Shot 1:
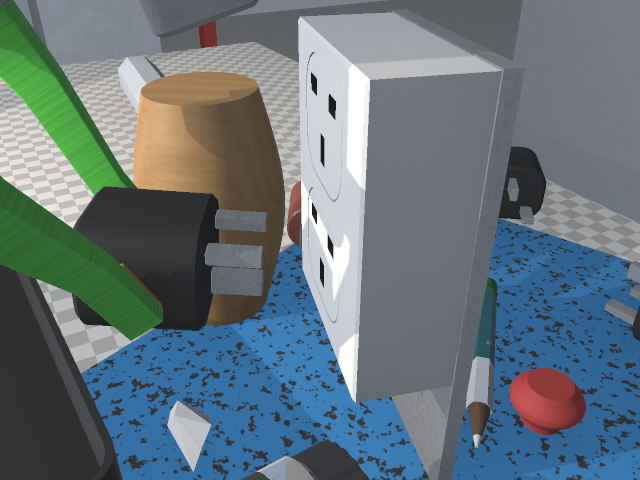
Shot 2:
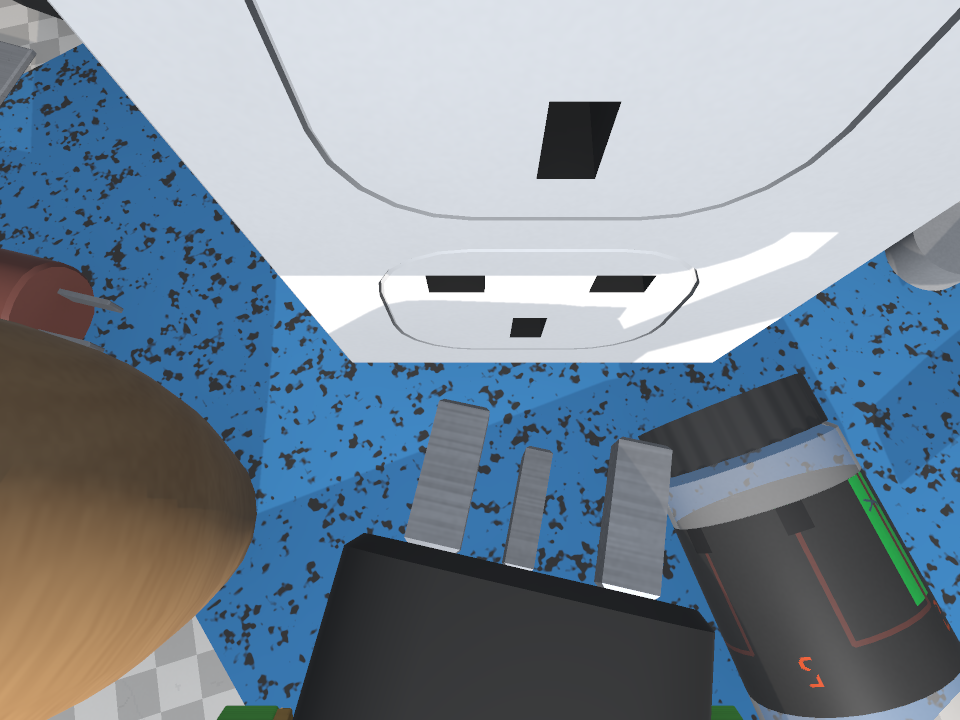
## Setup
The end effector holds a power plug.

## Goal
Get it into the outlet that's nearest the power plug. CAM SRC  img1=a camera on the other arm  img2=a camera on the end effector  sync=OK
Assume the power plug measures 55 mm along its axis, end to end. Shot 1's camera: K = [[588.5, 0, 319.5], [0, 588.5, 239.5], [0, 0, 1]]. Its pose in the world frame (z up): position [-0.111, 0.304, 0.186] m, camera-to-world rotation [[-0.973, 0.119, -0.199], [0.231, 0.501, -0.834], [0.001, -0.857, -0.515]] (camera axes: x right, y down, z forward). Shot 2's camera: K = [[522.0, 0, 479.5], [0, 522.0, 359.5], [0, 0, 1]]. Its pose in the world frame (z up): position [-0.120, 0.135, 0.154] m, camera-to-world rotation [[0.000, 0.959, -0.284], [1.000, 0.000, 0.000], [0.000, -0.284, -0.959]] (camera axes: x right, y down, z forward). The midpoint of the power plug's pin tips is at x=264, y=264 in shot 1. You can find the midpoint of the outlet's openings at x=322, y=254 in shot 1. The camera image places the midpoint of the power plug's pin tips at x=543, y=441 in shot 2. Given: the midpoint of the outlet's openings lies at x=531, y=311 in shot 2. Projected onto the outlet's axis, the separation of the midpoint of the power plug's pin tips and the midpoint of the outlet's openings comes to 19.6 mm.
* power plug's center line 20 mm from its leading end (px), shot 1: x=202, y=260
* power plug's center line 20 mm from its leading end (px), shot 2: x=516, y=594
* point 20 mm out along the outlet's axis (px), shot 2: x=535, y=444
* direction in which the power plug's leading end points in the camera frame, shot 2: [0.21, -0.91, 0.36]
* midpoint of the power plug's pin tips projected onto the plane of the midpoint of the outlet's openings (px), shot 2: x=538, y=311
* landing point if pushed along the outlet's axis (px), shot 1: x=322, y=256
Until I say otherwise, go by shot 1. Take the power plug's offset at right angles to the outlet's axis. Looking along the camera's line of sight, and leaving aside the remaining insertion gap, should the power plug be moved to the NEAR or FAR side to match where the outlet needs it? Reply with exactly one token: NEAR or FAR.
FAR
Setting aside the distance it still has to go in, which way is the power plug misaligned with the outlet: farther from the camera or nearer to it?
Nearer
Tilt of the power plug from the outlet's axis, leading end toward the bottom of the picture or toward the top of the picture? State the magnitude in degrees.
down, 11 degrees
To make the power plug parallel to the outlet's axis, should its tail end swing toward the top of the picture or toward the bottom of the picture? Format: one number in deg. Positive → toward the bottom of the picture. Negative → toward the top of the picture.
11
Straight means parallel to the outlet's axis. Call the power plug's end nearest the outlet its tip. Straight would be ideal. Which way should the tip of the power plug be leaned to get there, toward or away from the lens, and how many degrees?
Away from the lens, 8°
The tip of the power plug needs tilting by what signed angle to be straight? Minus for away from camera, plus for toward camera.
-8°
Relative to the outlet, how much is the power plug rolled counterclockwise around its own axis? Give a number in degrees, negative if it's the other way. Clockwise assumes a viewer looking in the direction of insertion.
0
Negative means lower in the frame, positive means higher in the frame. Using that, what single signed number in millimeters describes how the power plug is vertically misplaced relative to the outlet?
-0.9 mm
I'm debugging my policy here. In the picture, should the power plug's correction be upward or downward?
Upward
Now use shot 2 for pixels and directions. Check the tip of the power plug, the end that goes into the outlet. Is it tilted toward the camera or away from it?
Away from it
